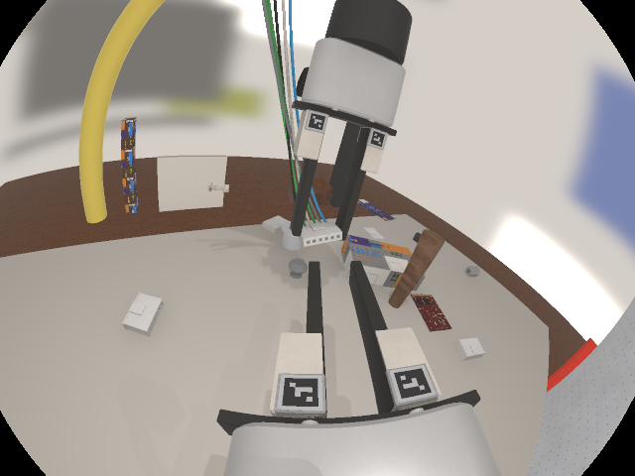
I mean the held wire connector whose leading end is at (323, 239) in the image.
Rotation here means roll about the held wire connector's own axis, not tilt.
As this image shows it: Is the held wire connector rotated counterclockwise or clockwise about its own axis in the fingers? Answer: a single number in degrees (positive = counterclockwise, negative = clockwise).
16
